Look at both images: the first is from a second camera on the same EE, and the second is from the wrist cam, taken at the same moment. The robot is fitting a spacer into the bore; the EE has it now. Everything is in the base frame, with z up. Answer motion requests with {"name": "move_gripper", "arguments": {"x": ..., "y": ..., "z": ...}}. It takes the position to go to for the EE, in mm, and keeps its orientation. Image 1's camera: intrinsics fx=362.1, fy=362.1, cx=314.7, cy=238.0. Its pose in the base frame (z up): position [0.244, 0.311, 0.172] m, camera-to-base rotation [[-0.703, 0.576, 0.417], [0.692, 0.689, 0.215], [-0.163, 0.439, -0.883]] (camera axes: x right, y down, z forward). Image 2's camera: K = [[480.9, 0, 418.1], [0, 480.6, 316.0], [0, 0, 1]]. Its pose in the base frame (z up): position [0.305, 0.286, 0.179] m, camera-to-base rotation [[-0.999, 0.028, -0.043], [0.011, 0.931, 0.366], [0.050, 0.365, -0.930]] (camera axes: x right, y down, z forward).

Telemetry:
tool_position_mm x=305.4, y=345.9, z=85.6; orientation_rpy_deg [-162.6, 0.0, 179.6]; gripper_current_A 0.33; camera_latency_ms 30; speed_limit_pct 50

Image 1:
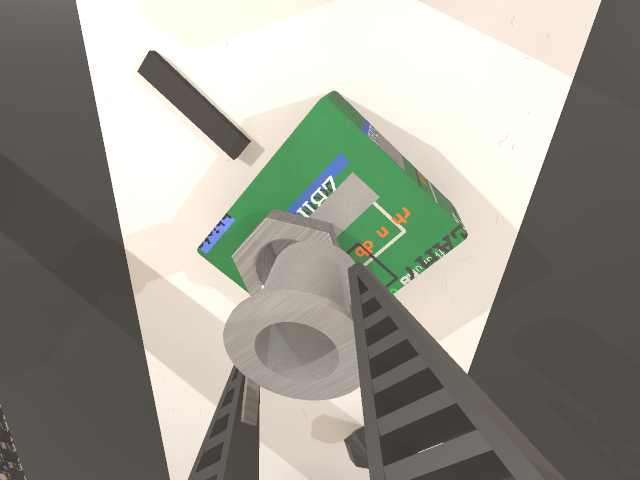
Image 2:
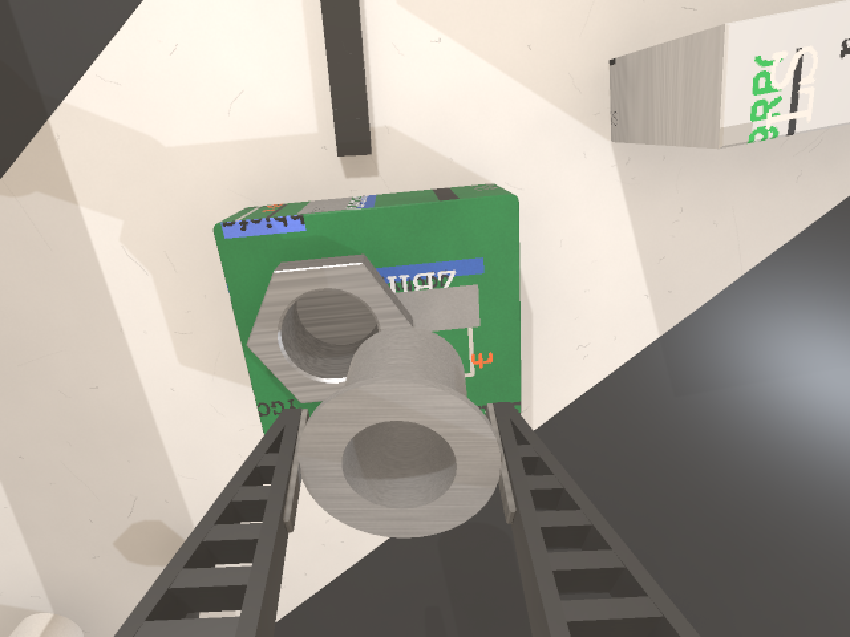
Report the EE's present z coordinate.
85.6 mm
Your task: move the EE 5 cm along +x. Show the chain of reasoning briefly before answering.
Now at x=305.4, y=345.9, z=85.6
Move by x=50.0, y=0.0, z=0.0
x: 305.4 + 50.0 = 355.4
y: 345.9 + 0.0 = 345.9
z: 85.6 + 0.0 = 85.6
So: {"name": "move_gripper", "arguments": {"x": 355.4, "y": 345.9, "z": 85.6}}
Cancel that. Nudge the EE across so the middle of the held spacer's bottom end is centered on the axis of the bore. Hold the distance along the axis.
{"name": "move_gripper", "arguments": {"x": 328.6, "y": 345.9, "z": 85.6}}
